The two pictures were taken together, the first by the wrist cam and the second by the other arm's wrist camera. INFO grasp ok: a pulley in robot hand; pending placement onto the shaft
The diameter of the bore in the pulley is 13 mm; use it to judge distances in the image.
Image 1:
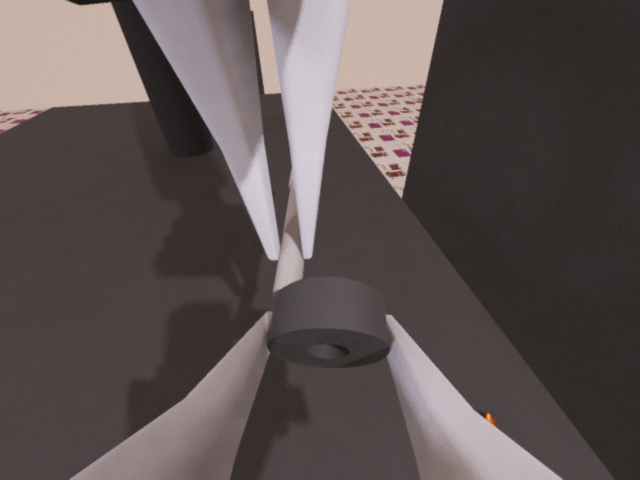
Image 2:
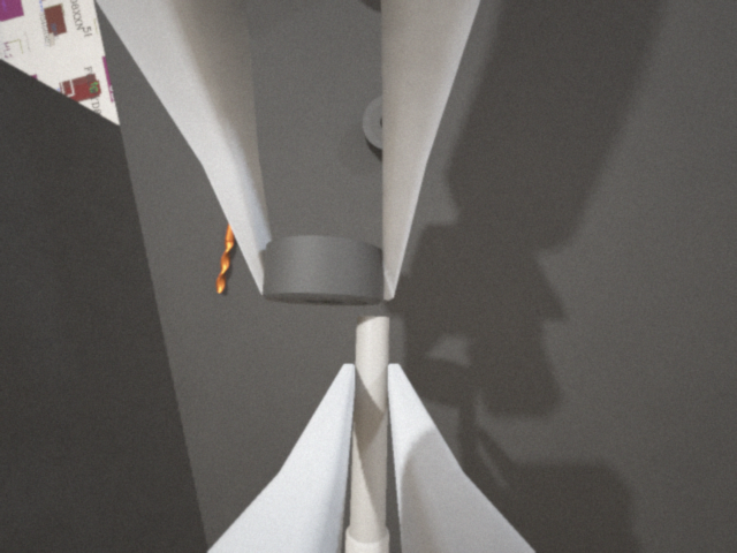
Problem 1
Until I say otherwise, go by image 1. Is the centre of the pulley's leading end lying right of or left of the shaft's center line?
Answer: Right

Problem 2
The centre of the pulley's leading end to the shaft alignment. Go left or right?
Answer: Left

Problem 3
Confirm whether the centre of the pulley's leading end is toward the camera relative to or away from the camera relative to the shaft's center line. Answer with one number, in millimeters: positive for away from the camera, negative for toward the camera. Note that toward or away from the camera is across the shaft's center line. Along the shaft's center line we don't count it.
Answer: -4.5

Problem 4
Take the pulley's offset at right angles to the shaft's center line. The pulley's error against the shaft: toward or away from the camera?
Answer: Toward

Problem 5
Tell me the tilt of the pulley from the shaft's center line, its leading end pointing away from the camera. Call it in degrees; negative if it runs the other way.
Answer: 0
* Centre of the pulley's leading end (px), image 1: (329, 303)
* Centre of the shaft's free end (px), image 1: (286, 295)
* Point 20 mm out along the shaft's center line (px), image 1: (278, 355)
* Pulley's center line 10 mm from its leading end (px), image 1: (328, 333)
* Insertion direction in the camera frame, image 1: [0.04, -0.78, 0.63]
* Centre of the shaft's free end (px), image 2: (373, 317)
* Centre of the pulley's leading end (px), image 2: (323, 301)
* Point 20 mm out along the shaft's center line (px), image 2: (374, 253)
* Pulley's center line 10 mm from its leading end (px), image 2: (325, 269)
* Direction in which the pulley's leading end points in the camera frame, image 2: [-0.03, 0.99, -0.15]
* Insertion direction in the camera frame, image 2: [-0.03, 0.99, -0.15]
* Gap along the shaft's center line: 4.1 mm
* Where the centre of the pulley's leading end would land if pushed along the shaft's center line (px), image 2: (323, 315)
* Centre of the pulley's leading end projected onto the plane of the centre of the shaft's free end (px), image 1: (329, 292)

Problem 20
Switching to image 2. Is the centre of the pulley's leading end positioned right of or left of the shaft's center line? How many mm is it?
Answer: 15.1 mm left
